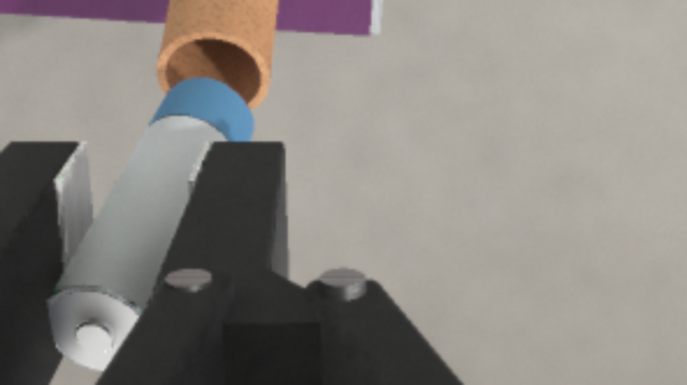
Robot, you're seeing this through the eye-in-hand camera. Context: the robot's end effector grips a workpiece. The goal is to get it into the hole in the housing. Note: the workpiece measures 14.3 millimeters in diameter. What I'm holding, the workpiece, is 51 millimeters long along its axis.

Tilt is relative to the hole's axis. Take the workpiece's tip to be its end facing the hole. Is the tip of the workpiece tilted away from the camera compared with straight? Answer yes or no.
yes
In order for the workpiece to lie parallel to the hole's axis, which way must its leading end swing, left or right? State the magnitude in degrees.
left, 11°
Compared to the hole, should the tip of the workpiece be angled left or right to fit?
Left.
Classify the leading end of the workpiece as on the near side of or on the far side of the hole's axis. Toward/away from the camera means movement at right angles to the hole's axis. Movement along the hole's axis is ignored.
far side
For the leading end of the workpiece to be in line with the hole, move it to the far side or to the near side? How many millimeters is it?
near side, 1 mm
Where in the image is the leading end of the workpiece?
(208, 117)
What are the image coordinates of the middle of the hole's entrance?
(213, 76)
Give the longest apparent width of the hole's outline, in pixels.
97 px
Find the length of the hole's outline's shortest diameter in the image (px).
73 px
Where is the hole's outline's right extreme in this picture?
(260, 84)
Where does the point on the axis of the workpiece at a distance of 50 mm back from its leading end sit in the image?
(97, 332)
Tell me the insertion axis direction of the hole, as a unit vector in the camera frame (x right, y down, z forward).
[-0.01, -0.70, 0.71]
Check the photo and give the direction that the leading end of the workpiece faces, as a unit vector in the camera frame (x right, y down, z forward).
[0.15, -0.58, 0.80]
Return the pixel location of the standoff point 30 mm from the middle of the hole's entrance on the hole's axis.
(193, 211)
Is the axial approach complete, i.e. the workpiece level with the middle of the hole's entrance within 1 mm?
no
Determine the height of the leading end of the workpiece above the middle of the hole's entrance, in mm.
9 mm
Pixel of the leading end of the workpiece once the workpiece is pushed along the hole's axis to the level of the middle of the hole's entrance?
(214, 81)
